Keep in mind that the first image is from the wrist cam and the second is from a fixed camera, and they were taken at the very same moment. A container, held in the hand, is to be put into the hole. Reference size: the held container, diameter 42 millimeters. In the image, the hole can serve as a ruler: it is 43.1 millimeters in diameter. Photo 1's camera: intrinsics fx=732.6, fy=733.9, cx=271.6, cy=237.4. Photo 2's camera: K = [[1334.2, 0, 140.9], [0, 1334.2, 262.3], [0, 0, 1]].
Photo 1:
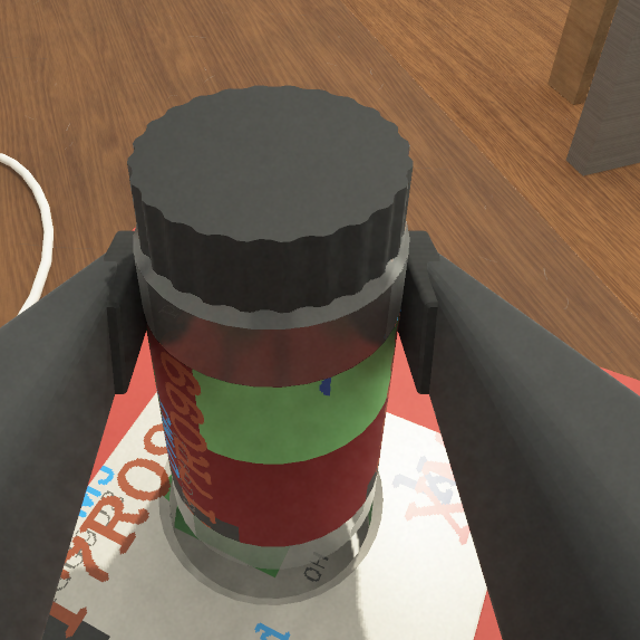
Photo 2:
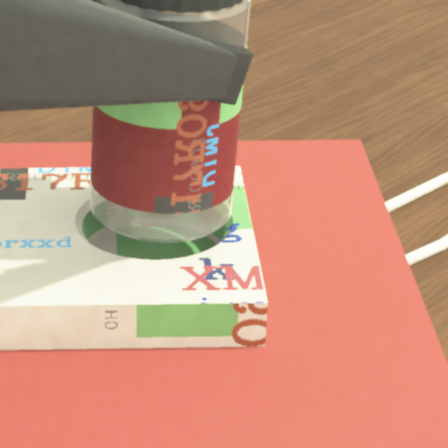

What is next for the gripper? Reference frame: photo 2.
Swing the container's back end 3° left, pivoting on its lower end. Shift the container 1.8 mm left. Then slide it straight in.

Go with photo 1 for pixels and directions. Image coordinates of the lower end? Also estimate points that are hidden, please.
[274, 475]

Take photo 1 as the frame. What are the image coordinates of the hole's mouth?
[270, 488]

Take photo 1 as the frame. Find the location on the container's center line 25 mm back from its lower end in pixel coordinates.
[273, 400]

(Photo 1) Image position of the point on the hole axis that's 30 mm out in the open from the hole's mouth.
[270, 405]

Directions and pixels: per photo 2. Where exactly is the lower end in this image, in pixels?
[160, 212]

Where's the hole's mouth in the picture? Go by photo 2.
[154, 219]

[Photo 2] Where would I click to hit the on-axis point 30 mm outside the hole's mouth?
[154, 128]

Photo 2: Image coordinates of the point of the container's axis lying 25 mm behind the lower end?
[165, 135]

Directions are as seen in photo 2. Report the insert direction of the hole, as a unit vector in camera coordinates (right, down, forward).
[0.00, 0.86, 0.51]

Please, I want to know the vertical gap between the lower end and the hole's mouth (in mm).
2.4

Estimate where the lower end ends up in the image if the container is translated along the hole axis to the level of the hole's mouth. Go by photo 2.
[160, 219]

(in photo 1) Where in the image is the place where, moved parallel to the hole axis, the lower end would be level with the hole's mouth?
[274, 481]

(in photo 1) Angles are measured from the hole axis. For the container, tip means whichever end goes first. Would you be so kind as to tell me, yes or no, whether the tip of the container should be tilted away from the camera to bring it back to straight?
Yes

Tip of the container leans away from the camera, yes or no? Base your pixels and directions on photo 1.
No
